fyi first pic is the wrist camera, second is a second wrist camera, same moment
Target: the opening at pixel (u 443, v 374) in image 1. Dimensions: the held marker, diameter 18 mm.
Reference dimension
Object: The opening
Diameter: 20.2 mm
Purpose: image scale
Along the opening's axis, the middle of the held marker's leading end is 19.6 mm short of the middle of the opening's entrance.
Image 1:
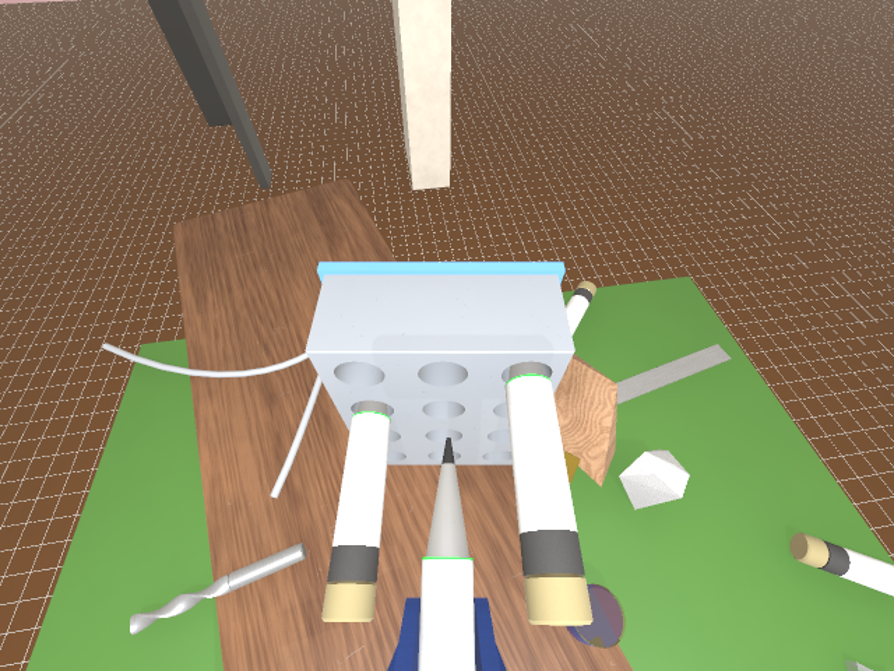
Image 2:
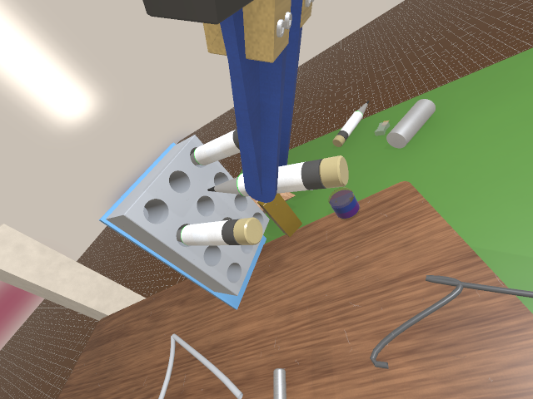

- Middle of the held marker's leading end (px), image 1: x=448, y=438
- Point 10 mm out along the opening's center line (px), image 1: x=442, y=397
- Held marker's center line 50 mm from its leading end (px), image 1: x=447, y=582
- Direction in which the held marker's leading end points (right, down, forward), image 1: [0.01, -0.86, 0.51]
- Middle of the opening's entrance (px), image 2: x=180, y=181
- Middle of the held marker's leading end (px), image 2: x=208, y=189
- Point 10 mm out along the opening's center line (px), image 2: x=186, y=179
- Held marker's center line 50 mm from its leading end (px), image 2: x=252, y=183
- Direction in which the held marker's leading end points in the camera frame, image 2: [-0.81, 0.07, 0.59]
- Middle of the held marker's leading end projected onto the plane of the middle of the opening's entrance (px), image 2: x=195, y=193
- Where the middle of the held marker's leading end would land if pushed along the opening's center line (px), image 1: x=448, y=394

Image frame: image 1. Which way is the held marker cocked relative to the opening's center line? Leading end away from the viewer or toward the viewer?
Toward

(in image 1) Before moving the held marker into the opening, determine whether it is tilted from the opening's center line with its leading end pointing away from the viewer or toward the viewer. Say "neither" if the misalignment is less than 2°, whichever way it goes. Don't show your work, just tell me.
Toward

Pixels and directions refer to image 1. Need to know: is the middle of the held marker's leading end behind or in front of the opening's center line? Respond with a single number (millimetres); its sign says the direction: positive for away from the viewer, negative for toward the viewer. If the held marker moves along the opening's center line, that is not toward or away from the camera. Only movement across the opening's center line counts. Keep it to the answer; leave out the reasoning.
+17.6

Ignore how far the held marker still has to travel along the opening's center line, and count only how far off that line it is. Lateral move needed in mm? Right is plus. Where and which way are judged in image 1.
-2.3 mm

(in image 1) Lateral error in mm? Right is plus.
2.3 mm

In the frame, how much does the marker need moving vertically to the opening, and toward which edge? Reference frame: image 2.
13.8 mm, toward the top edge

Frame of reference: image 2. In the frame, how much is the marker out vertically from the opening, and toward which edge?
13.8 mm, toward the bottom edge

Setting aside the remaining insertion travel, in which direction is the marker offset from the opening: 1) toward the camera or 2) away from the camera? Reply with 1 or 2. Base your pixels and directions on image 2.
2
